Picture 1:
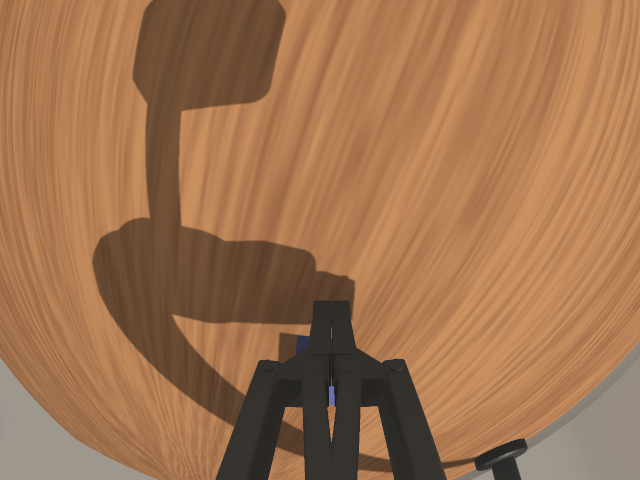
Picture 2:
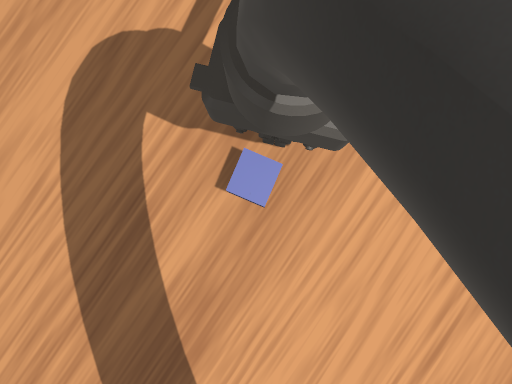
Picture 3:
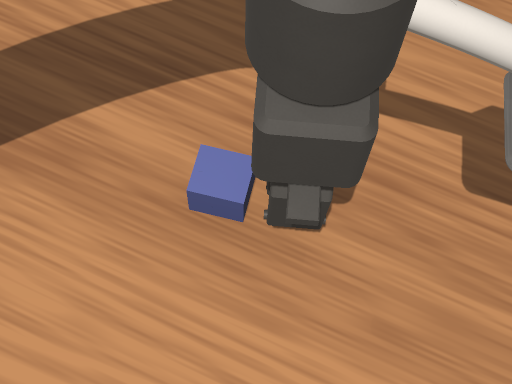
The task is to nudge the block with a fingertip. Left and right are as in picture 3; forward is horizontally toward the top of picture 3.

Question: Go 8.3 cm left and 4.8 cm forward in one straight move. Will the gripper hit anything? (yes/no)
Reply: yes
